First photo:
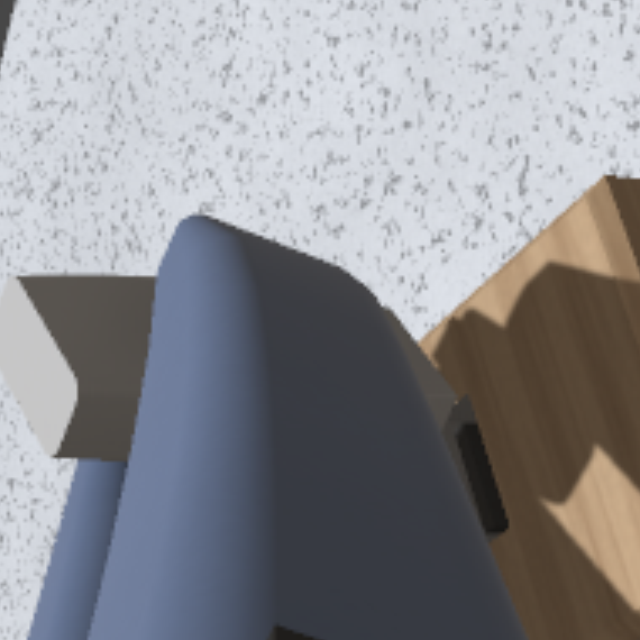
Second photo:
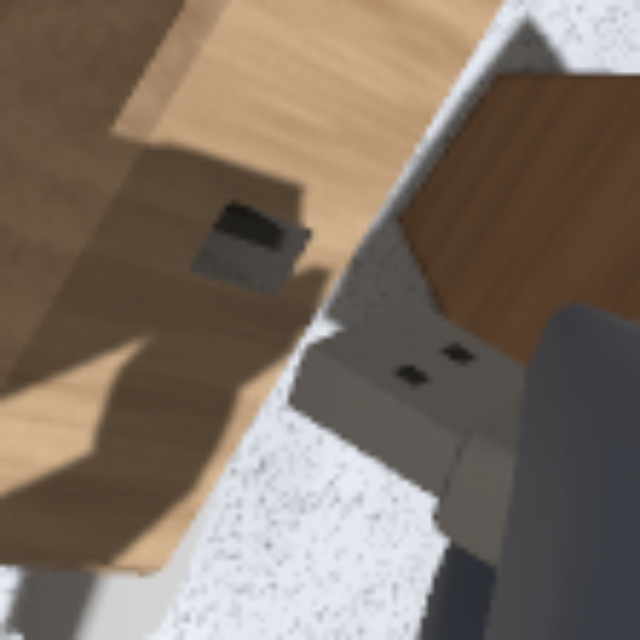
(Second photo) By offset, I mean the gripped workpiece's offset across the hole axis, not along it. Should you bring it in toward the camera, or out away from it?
In toward the camera
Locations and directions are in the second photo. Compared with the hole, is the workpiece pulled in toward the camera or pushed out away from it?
Pushed out
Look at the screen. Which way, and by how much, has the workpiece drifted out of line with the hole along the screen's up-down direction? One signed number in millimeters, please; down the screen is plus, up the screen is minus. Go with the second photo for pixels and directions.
+1.9 mm
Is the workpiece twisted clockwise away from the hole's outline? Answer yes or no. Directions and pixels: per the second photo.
No
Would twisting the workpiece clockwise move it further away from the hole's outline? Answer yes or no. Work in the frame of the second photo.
No
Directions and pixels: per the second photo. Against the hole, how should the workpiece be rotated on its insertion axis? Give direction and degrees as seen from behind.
Clockwise 23°
